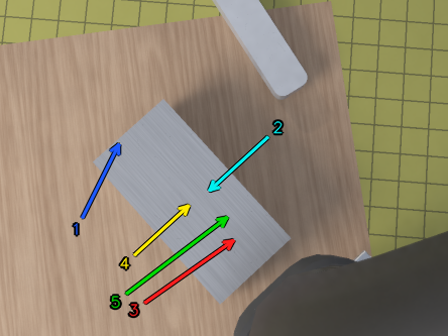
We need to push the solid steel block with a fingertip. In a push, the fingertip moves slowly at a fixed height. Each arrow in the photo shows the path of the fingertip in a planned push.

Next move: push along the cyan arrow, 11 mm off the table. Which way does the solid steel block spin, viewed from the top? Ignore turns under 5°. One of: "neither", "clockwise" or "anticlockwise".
neither
